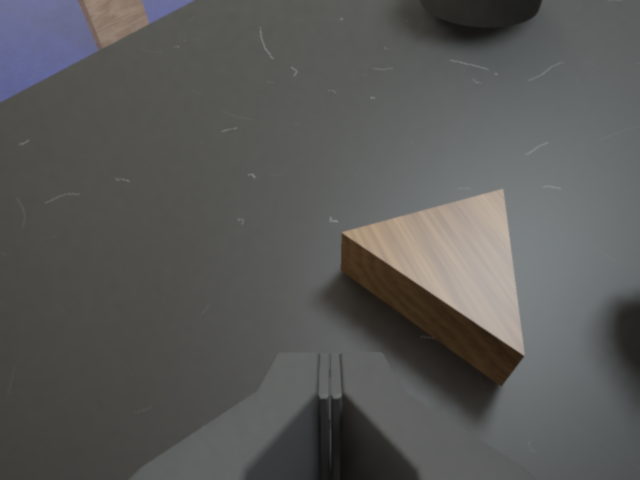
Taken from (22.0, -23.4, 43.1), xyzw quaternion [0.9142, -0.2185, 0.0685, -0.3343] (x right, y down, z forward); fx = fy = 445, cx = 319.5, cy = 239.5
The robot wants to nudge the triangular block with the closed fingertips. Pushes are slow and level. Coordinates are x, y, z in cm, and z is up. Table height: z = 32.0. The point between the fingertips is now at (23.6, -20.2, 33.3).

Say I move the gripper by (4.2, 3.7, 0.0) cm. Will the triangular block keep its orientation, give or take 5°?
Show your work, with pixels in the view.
The push goes from (330, 400) to (398, 223).
In the view, it goes mostly up.
The center of mass is at (446, 270). Projected to the push's height, it's at (449, 260).
The push's line passes left of the center of mass.
Pushing up, left of the center of mass, turns it clockwise.
Answer: No
